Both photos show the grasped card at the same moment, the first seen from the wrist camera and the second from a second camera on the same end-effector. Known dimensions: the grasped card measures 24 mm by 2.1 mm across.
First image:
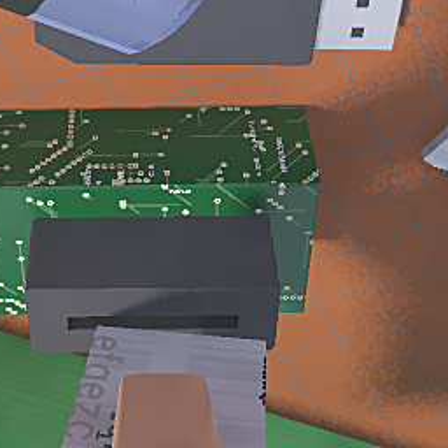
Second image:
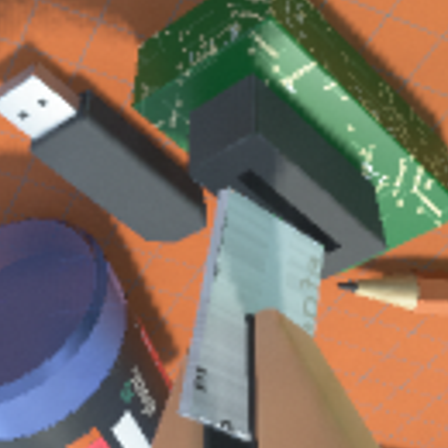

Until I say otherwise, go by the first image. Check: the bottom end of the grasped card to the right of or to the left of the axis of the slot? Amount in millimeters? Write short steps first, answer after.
Leading end at [180, 338], slot at [152, 322]
Gap along the axis ≈ 3.3 mm
Pushed straight in, it lands at [179, 319]
Its miss has a component of 27.2 px to the right
Scale that way ≈ 6.88 px/mm
Offset = 27.2 / 6.88 = 4.0 mm
Answer: right, 4.0 mm
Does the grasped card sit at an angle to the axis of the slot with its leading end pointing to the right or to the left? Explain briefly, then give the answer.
Leading end at [180, 338]
10 mm back along its center line: [173, 382]
If it were straight, that would be at [183, 402]
The difference has a component of 9.2 px to the left
At about 7.49 px/mm, that's 9.2 / 7.49 = 1.2 mm
Its rear end leans asin(1.2 / 10) = 7° that way, so its leading end points to the right
Answer: right
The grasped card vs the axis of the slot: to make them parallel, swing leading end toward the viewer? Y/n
yes
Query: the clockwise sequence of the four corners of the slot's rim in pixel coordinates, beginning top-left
[66, 316], [238, 315], [237, 328], [67, 329]
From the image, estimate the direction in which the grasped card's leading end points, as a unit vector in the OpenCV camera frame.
[0.16, -0.28, 0.94]
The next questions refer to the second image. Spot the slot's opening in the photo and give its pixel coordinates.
[290, 213]
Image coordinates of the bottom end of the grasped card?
[274, 218]
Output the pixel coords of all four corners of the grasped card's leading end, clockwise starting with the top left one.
[220, 189], [230, 187], [323, 245], [313, 247]
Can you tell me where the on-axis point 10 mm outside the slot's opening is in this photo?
[295, 264]
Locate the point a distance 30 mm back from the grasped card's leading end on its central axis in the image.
[244, 421]
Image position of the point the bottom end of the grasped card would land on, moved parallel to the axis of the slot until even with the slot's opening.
[273, 202]
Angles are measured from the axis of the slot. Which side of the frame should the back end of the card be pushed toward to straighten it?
Right
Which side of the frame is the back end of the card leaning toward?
Left
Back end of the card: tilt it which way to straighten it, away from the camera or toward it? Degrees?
Toward the camera, 18°
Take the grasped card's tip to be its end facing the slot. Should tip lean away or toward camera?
away
